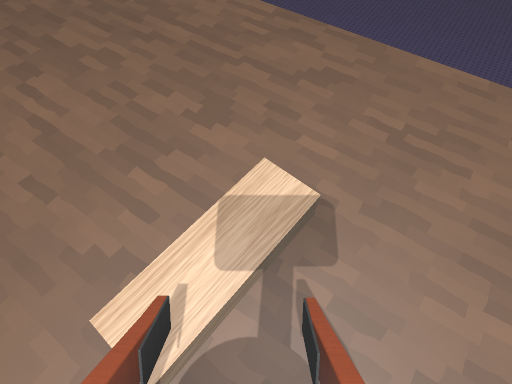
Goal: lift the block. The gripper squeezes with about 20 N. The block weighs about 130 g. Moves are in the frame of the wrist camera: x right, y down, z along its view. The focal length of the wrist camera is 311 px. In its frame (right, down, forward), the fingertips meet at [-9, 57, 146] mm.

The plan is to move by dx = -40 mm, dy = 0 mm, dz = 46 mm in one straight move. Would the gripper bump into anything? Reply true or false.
true

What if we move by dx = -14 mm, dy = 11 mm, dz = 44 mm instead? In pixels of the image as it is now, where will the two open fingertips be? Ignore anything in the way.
[166, 301] and [268, 303]

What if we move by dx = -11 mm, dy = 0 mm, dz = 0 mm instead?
[147, 312] and [279, 314]

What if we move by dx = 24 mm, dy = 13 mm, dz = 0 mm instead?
[221, 340] and [354, 342]
